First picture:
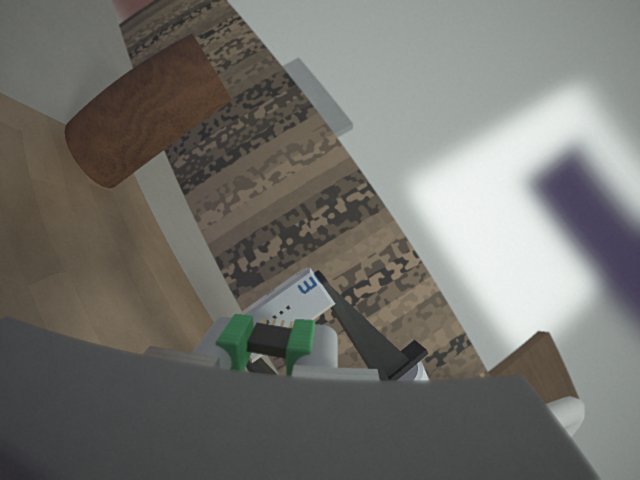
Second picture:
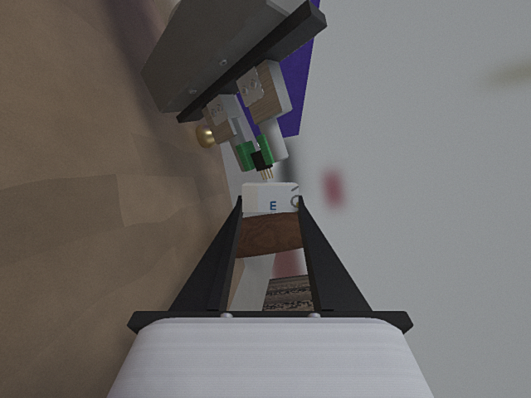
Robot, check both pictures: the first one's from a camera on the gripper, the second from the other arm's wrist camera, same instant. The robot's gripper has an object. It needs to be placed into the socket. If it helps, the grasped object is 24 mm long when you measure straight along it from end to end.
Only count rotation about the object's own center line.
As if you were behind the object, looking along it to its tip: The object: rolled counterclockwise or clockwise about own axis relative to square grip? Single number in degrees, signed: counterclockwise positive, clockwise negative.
-5.5
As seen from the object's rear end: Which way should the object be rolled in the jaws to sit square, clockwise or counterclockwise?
Counterclockwise
